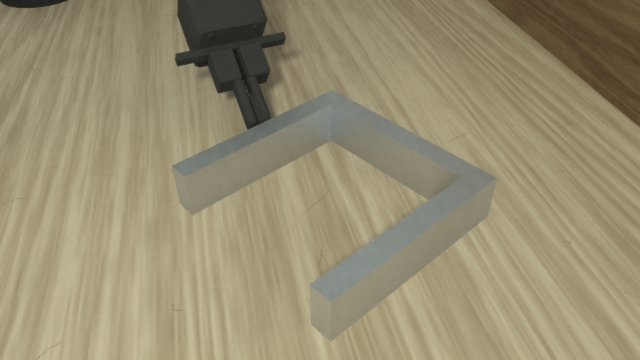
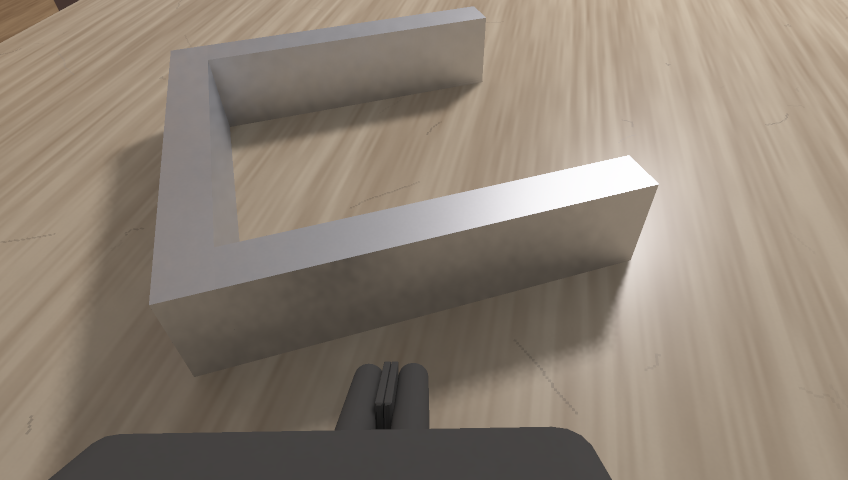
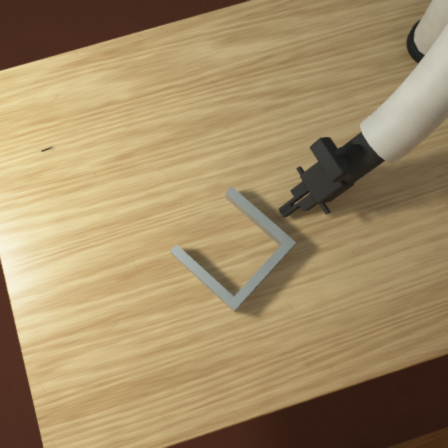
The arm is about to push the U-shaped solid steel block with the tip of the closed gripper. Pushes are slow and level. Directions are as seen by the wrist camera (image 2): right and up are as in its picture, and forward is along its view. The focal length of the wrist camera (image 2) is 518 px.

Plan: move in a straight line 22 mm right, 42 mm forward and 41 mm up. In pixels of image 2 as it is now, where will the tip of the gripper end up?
(469, 226)

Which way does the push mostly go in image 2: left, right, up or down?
up

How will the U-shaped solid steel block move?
It slides, and turns counterclockwise by about 15° (seen from above).

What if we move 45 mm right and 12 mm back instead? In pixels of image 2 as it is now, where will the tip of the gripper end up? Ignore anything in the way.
(596, 409)

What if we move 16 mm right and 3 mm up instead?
(456, 380)
